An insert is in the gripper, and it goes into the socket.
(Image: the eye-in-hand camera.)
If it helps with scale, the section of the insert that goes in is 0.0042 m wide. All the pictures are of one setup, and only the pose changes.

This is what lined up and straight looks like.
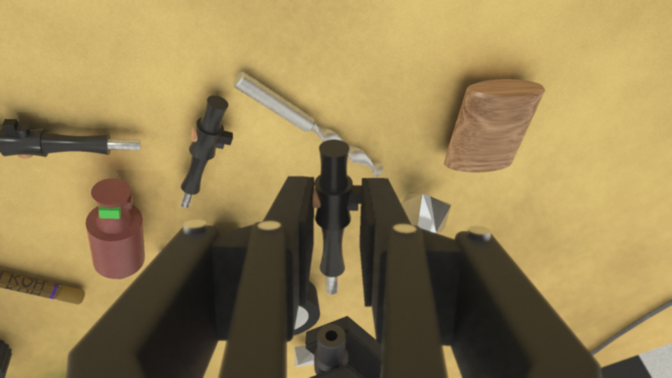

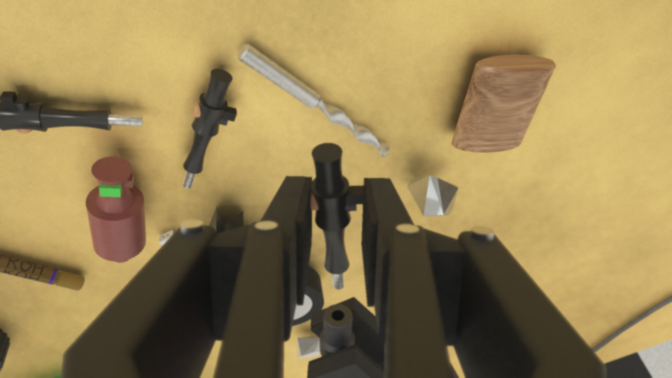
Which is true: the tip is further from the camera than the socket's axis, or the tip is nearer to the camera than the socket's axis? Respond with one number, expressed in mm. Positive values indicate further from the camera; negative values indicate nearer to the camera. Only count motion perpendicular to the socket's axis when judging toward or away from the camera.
0.1
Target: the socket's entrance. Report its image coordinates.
(337, 315)
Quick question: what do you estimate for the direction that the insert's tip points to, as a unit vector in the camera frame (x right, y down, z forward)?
[0.06, 0.72, 0.69]
